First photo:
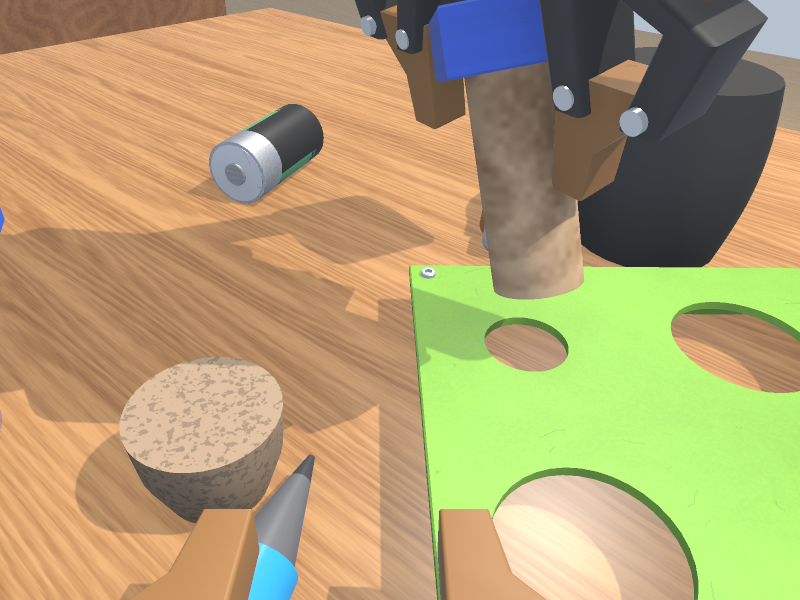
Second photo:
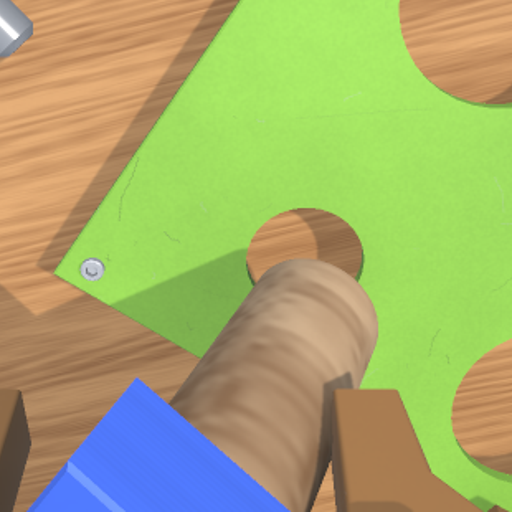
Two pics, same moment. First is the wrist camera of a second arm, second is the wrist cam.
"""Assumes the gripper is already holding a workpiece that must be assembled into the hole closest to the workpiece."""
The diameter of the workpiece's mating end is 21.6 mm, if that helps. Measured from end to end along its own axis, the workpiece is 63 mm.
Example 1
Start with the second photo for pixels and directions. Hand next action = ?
Tilt the workpiece's tail end 21° to the right and 3° further from the camera, pivoting on its tip. Then guide it straight in.
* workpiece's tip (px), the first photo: [538, 283]
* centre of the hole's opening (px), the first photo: [526, 343]
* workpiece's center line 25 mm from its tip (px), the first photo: [526, 181]
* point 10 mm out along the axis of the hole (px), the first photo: [532, 312]
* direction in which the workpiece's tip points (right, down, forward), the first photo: [0.18, 0.93, 0.32]
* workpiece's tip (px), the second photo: [312, 318]
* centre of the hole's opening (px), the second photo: [305, 261]
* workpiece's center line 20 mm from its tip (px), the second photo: [272, 391]
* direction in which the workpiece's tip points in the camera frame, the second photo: [0.36, -0.29, 0.89]
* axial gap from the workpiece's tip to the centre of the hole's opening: 19.0 mm
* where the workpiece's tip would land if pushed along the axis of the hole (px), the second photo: [305, 261]
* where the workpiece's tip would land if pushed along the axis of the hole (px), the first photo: [526, 343]
